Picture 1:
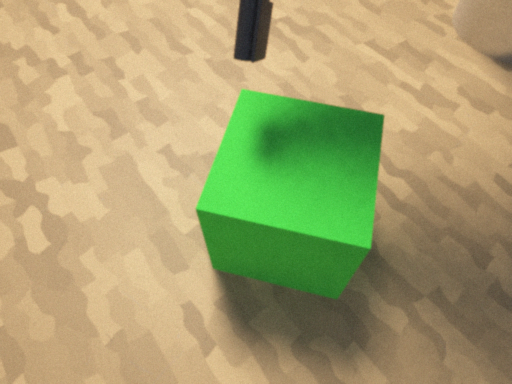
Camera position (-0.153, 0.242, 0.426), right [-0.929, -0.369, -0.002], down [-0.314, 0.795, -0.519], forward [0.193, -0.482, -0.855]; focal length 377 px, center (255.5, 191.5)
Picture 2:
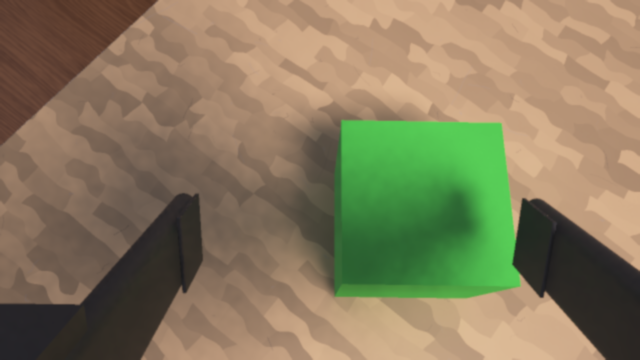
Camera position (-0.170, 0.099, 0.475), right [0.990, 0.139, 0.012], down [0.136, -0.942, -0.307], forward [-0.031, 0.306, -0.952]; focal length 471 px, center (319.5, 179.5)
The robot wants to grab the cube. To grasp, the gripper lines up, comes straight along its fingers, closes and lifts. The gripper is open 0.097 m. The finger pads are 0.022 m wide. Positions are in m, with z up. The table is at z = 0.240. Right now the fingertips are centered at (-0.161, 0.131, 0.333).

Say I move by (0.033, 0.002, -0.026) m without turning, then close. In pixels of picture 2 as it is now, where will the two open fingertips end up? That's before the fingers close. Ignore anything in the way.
(309, 251) and (578, 255)

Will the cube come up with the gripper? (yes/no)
yes

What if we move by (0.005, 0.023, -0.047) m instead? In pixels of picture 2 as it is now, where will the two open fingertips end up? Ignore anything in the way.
(251, 199) and (484, 202)

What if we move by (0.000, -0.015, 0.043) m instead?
(139, 252) and (599, 258)

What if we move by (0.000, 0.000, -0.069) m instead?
(236, 260) and (453, 263)

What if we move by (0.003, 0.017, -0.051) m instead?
(244, 215) and (475, 218)
